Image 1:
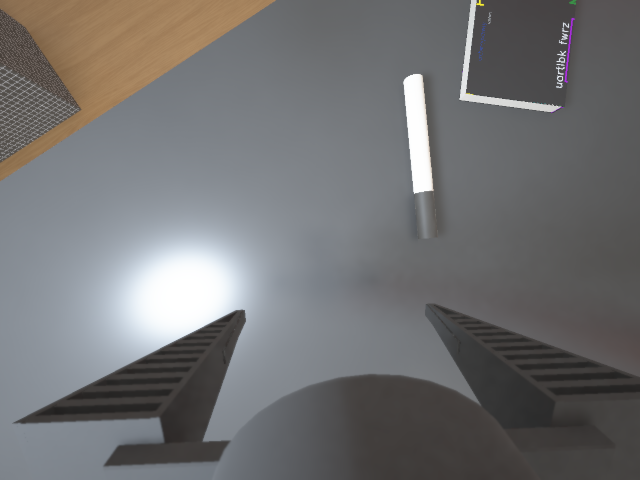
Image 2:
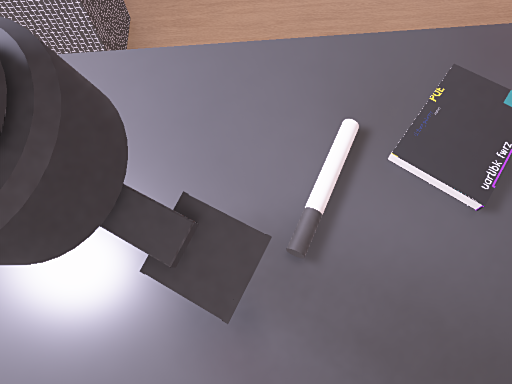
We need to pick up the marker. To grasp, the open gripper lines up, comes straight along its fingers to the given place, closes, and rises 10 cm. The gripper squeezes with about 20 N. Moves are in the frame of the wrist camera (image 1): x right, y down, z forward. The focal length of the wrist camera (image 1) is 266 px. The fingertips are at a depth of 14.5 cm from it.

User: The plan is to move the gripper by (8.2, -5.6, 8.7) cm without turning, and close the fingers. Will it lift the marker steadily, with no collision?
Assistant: Yes

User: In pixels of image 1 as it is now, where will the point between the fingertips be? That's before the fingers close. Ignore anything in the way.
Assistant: (423, 221)

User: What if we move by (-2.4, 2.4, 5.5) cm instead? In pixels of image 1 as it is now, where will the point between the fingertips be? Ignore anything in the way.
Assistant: (299, 324)

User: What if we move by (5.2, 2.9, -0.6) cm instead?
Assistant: (436, 371)
